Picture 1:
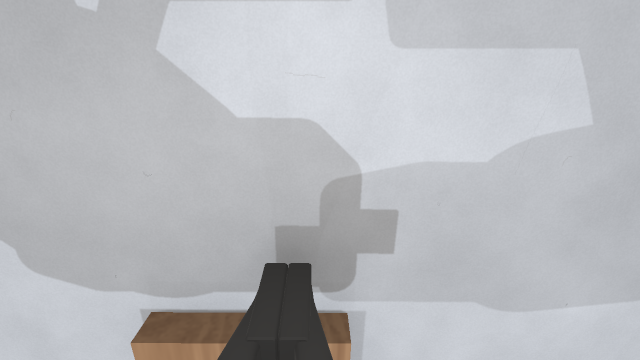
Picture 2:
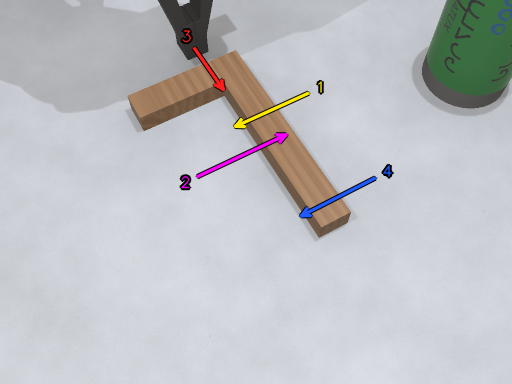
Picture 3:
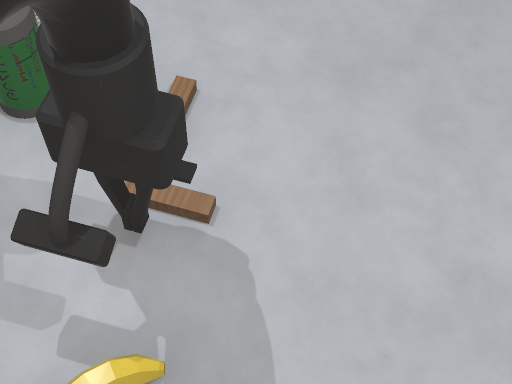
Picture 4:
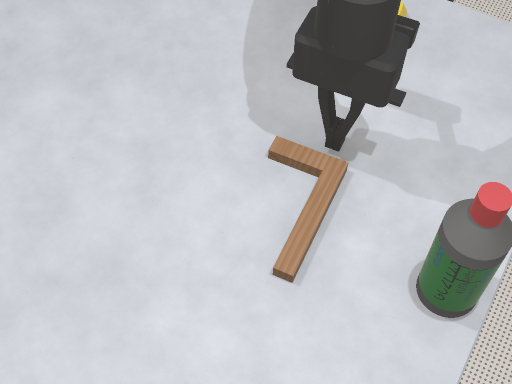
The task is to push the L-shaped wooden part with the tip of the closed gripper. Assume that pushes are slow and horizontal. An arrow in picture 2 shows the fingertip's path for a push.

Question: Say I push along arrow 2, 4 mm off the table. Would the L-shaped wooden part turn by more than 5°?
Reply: Yes.
